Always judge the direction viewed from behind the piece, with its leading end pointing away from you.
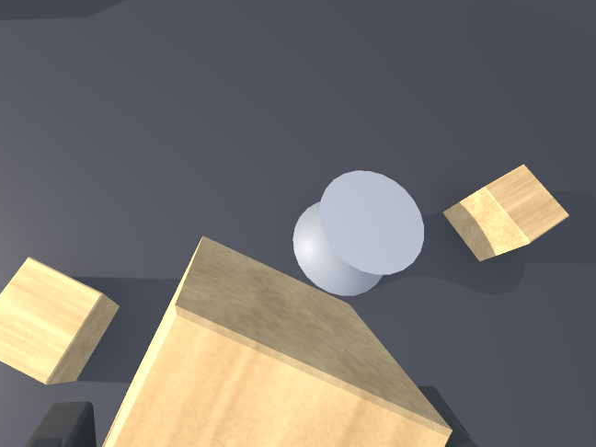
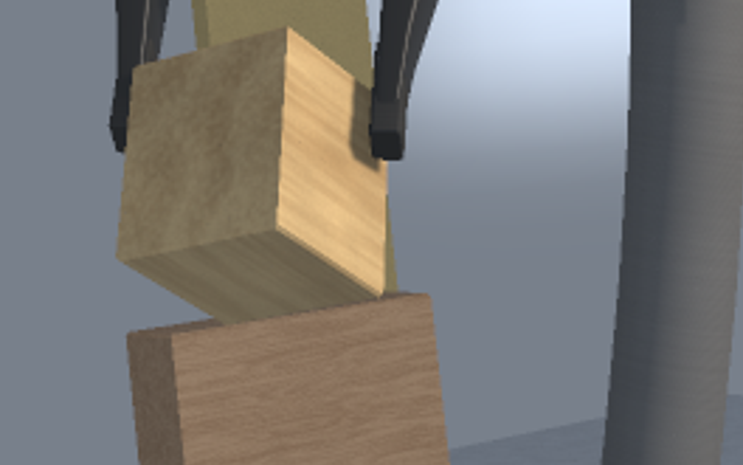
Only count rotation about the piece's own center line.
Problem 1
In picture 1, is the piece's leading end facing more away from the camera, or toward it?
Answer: Away
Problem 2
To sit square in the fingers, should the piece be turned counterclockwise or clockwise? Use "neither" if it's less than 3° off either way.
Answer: Counterclockwise
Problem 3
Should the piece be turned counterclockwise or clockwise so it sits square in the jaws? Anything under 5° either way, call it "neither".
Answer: Counterclockwise
